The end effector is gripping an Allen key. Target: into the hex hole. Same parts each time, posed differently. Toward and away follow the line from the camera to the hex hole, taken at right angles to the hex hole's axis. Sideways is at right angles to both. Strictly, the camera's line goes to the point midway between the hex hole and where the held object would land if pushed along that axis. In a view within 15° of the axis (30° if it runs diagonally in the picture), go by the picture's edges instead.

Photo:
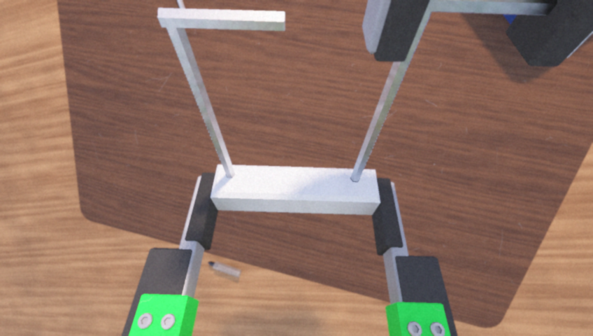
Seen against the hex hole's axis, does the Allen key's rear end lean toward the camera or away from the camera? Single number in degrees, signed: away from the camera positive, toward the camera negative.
0

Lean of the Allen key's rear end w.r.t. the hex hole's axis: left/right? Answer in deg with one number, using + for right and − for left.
0

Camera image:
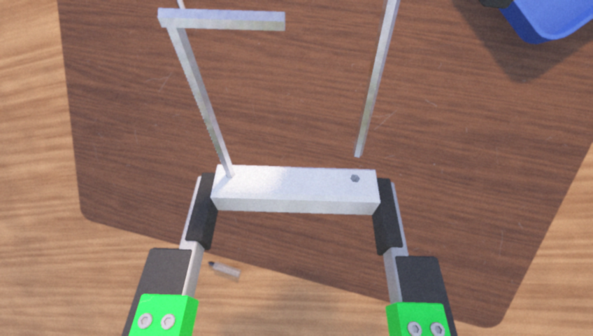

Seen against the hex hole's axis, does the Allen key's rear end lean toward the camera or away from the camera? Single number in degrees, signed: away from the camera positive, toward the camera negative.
+7

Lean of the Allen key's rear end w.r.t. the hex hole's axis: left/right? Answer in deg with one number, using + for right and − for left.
-5

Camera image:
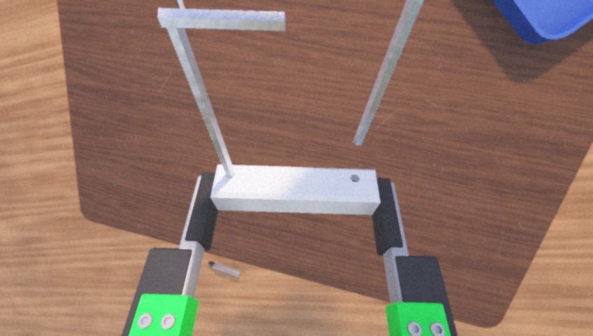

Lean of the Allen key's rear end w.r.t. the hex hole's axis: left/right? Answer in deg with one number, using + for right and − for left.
+2

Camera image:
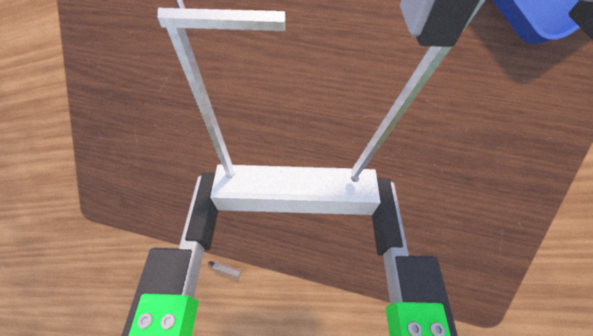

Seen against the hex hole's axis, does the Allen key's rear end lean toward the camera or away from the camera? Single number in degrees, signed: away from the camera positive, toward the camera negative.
0

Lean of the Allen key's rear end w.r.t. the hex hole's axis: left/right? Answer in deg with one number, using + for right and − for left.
+7

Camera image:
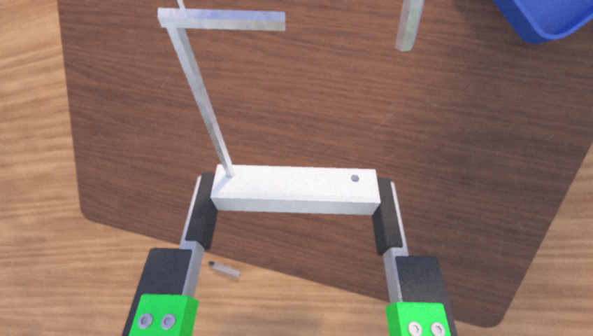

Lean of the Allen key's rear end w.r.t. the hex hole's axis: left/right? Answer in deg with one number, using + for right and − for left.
-8

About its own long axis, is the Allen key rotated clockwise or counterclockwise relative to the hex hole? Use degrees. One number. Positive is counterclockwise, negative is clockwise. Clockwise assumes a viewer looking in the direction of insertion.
0

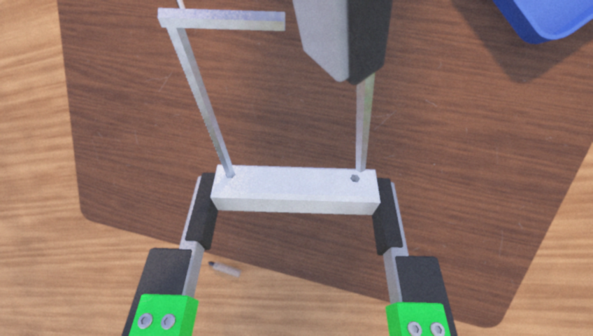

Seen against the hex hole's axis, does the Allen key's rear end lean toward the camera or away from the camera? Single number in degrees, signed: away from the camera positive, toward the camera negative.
-14

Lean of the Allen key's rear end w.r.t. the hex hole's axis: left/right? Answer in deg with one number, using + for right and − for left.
-7
